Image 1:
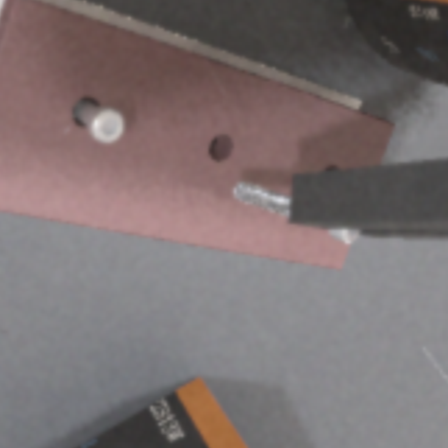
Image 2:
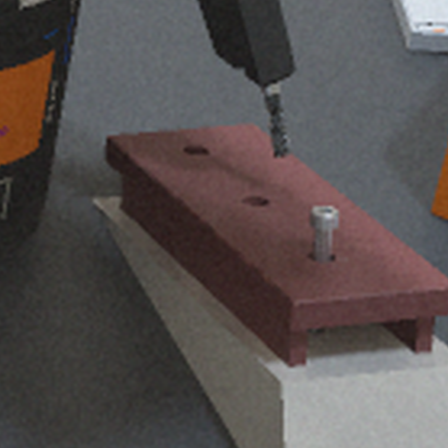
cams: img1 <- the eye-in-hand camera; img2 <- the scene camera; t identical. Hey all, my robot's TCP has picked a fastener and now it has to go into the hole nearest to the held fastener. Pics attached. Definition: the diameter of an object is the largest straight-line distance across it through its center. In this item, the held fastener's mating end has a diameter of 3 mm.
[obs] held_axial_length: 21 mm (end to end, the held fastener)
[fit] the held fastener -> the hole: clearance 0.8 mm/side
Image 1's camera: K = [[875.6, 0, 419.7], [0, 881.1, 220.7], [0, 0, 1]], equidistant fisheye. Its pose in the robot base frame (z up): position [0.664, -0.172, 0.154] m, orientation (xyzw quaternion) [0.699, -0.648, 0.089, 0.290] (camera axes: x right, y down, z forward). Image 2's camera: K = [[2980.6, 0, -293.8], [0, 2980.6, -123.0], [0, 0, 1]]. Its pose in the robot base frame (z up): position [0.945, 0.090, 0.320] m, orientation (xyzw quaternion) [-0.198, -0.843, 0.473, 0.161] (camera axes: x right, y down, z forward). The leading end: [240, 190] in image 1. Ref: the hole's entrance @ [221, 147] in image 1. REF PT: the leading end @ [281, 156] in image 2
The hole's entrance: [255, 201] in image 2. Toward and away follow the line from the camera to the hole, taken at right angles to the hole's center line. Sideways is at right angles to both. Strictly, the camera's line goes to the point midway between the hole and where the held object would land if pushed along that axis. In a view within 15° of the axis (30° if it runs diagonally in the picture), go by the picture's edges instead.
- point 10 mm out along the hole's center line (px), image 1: [255, 166]
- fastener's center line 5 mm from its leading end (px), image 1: [265, 198]
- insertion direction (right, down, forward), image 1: [-0.69, -0.34, 0.64]
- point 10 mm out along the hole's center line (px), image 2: [259, 147]
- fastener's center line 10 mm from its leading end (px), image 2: [273, 99]
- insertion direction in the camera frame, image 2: [-0.02, 0.96, 0.27]
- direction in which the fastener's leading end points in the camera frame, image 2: [0.16, 0.99, 0.04]
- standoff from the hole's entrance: 7.8 mm
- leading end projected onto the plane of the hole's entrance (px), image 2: [278, 198]
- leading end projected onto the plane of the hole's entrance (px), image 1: [214, 175]
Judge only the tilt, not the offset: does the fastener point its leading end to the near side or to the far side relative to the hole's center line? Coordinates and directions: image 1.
near side
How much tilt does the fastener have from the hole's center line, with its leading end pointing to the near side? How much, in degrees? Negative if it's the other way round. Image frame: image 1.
14
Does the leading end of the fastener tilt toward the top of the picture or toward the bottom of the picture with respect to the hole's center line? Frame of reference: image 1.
down
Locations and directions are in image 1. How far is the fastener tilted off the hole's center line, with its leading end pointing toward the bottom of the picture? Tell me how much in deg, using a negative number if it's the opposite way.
9
